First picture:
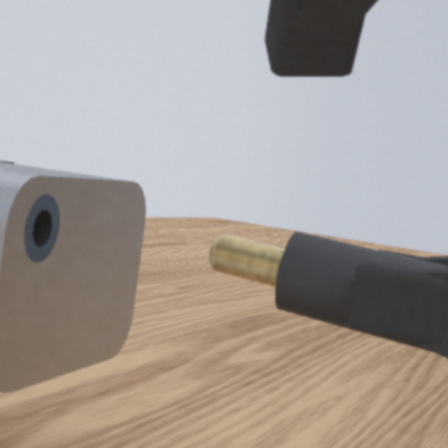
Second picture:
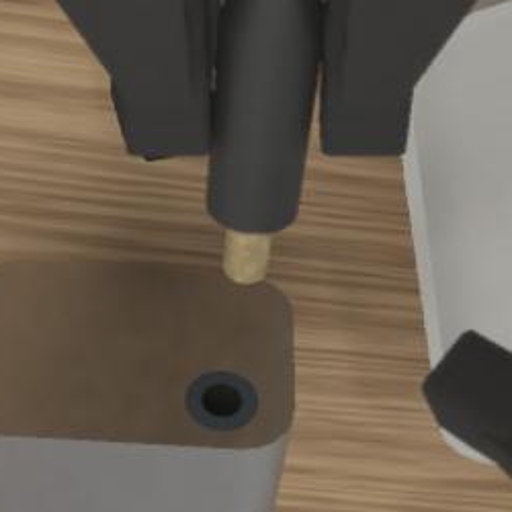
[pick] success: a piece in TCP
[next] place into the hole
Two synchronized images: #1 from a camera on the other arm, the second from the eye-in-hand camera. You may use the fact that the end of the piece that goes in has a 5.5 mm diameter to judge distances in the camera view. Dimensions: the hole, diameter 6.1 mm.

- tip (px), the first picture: [214, 251]
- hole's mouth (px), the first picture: [42, 228]
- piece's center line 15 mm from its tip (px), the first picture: [316, 277]
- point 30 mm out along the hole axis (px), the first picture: [223, 260]
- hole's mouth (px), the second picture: [221, 400]
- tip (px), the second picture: [244, 273]
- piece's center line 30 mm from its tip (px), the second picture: [267, 64]
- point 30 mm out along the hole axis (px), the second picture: [238, 258]
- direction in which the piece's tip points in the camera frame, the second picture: [-0.10, 0.76, 0.65]
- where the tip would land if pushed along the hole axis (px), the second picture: [227, 407]
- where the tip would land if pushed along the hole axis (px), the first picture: [40, 220]
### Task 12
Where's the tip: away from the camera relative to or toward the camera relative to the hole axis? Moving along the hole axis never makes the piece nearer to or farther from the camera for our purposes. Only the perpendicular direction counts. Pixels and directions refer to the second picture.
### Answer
toward
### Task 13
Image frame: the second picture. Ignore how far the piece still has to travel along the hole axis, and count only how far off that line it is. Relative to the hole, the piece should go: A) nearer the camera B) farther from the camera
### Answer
B
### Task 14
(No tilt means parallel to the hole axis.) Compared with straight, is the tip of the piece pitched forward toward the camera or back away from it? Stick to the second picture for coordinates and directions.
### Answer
The tip is pitched forward toward the camera.
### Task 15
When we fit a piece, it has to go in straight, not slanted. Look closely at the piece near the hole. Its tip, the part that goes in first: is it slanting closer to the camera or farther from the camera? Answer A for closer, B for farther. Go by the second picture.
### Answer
A
